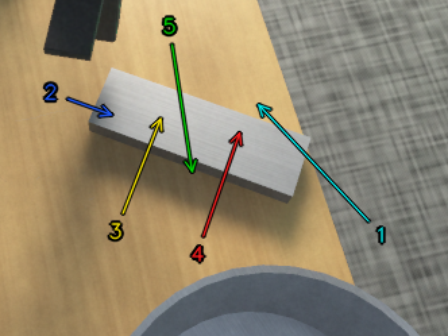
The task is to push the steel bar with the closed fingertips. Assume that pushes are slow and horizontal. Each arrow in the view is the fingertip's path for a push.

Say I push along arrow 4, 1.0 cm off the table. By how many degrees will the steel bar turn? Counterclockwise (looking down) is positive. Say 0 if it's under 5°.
29
